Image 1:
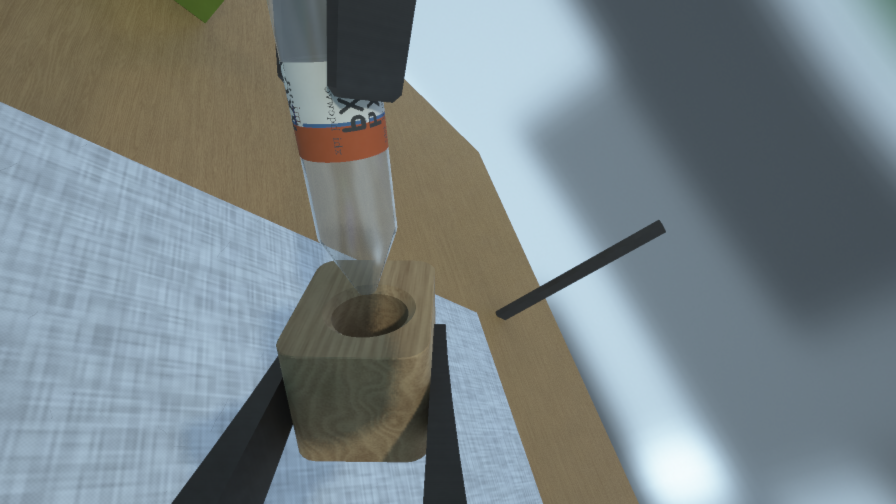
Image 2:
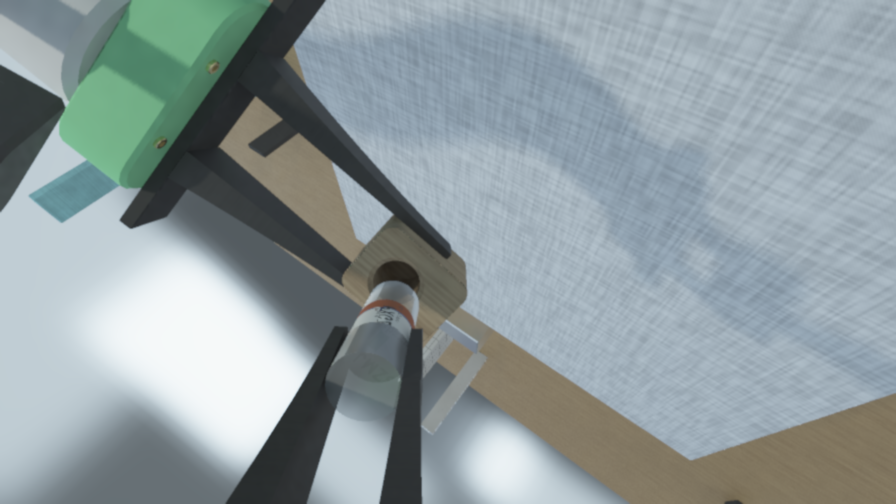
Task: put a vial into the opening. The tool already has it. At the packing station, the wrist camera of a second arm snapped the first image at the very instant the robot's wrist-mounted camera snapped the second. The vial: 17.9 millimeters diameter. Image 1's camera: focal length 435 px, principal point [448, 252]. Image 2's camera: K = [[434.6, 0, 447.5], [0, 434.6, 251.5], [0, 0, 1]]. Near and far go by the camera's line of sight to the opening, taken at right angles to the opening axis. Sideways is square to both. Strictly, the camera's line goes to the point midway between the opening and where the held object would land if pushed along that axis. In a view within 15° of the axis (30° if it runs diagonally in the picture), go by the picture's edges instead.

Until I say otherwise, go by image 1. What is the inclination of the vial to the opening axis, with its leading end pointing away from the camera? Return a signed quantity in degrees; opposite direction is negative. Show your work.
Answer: If it were straight, the vial would be seen about 58° from end-on
It's seen about 57° from end-on
Its tail end leans 58 - 57 = 1° towards the camera, so its leading end points away from the camera
=> 1
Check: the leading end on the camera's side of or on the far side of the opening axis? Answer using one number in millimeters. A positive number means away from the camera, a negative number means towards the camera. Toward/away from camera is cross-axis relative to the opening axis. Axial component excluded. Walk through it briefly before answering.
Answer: Image 1: leading end at [367, 290], opening at [369, 308]
Image 2: leading end at [398, 290], opening at [395, 284]
Let g be the gap along the axis, d the offset away from image 1's camera, and s the offset to the right in image 1
s ≈ -0.2 mm
In image 1 it looks 4.5 mm out along the axis: 0.83 g + 0.56 d = 4.5
In image 2 it looks 1.9 mm across the axis (right is positive): 0.99 d - 0.16 s = 1.9
Solving: g = 4.1 mm, d = 1.9 mm
=> 1.9
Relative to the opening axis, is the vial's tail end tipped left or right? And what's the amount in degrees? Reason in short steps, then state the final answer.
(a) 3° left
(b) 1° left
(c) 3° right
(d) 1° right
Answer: Leading end at [367, 290]
50 mm back along its center line: [331, 70]
If it were straight, that would be at [347, 69]
The difference has a component of 16.0 px left
At about 5.37 px/mm, that's 16.0 / 5.37 = 3.0 mm
Its tail end leans asin(3.0 / 50) = 3° that way, so its leading end points right
=> a
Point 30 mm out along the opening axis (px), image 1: [359, 192]
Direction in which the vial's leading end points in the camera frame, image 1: [0.05, 0.87, 0.48]
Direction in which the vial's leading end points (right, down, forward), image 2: [0.01, -0.24, 0.97]
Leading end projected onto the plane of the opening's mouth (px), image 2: [400, 286]
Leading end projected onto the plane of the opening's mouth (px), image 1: [368, 304]
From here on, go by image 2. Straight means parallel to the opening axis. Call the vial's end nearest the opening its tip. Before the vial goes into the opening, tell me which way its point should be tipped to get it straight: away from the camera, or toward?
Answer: Toward
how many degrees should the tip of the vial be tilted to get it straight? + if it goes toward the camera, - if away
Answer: +4°
